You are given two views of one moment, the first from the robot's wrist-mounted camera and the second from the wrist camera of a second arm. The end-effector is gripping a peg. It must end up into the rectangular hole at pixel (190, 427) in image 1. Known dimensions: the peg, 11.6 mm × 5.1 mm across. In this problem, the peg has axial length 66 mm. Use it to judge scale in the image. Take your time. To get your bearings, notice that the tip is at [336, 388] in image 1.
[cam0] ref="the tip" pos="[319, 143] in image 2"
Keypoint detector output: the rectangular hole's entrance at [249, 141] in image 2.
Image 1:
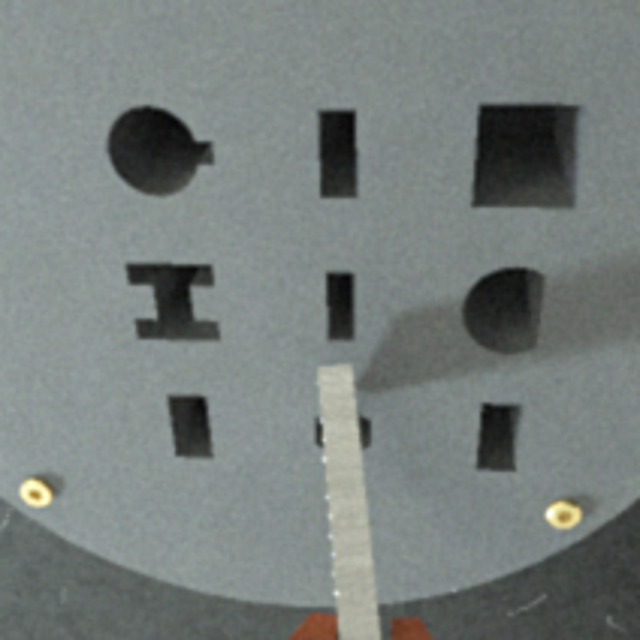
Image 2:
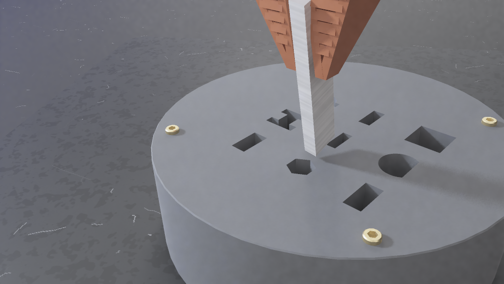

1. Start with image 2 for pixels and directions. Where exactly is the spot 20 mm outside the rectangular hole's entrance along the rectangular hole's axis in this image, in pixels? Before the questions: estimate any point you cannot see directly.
[247, 96]

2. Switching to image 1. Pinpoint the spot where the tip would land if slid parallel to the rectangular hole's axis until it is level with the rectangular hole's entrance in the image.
[338, 374]

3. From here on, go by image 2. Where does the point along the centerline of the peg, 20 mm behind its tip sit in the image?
[317, 107]

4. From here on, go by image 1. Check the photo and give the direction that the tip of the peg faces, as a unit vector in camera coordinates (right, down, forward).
[-0.08, -0.83, 0.56]

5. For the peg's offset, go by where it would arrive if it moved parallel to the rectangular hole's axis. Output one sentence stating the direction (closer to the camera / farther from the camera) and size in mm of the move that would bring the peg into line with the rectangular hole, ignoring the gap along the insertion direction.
Move it 18.2 mm farther from the camera.

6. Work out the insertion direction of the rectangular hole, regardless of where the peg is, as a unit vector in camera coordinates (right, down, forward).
[0.08, -0.59, 0.80]

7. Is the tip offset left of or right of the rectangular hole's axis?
right

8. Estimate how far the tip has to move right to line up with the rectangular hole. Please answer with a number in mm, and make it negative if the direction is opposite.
-21.2

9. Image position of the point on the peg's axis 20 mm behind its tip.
[346, 497]

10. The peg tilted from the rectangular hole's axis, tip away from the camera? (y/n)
no

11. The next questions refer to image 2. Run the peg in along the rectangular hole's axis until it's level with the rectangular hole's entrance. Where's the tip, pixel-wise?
[319, 152]

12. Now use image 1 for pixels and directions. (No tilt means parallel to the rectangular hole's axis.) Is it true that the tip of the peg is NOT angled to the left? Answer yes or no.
no

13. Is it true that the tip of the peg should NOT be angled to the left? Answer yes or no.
yes

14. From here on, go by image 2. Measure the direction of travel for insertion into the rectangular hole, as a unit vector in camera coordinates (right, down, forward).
[0.03, 0.85, 0.53]

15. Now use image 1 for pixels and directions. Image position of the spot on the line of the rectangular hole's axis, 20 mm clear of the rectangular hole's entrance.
[163, 503]

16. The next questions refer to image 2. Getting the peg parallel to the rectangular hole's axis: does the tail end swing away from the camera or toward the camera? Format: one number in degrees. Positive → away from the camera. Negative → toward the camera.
21

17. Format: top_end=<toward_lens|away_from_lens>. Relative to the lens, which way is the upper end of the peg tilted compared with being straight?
top_end=toward_lens

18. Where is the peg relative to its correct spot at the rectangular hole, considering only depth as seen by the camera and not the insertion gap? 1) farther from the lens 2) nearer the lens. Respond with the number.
2

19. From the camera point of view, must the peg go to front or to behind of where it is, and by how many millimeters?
To behind, 7.5 mm
